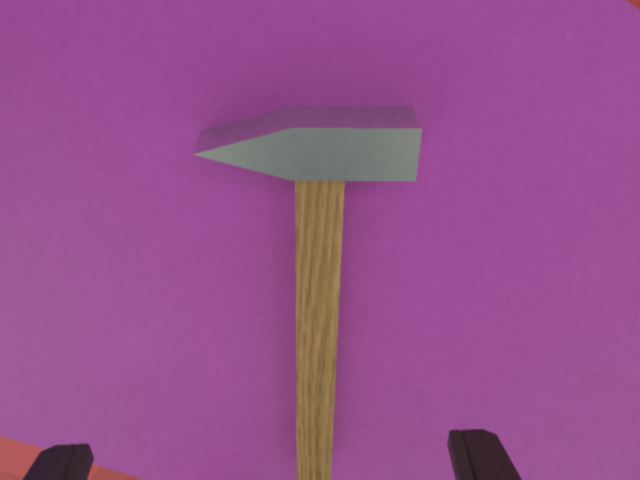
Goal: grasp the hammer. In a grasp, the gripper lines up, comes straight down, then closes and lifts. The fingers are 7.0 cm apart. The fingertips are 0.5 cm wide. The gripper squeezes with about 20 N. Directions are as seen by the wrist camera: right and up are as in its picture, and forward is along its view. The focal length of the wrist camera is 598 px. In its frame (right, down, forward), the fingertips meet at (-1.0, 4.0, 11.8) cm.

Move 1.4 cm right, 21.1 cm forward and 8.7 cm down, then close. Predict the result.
It swings in the fingers, since they grip too far from its center of mass.
